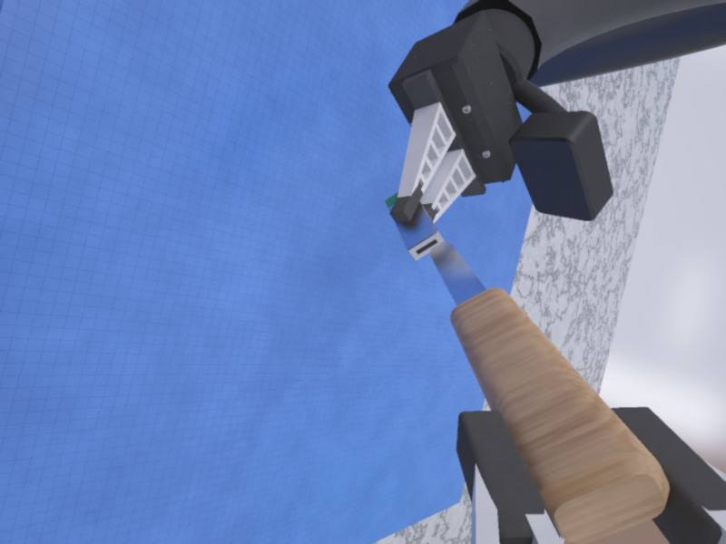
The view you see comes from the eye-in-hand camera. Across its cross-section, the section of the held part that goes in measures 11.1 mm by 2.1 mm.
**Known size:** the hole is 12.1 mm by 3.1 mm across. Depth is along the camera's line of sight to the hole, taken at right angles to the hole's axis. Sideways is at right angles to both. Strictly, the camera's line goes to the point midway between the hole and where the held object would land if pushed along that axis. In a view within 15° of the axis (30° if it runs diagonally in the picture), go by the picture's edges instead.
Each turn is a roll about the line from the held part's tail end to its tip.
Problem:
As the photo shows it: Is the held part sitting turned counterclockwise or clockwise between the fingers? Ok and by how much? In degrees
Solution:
30° counterclockwise
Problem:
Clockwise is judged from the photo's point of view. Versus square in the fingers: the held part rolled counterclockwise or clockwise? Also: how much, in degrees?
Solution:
30° counterclockwise
